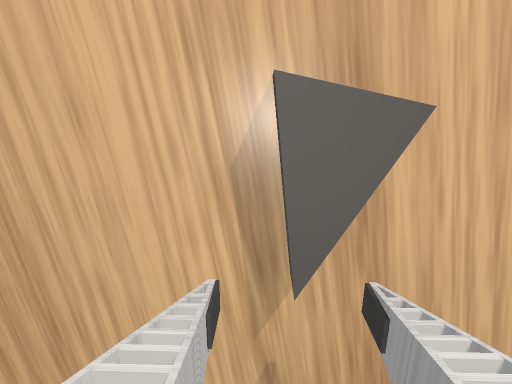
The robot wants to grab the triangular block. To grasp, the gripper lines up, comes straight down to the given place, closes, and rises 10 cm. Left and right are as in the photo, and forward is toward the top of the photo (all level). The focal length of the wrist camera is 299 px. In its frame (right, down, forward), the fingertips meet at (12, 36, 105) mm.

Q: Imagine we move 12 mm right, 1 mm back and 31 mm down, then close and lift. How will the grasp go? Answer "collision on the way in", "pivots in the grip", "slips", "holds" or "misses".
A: holds
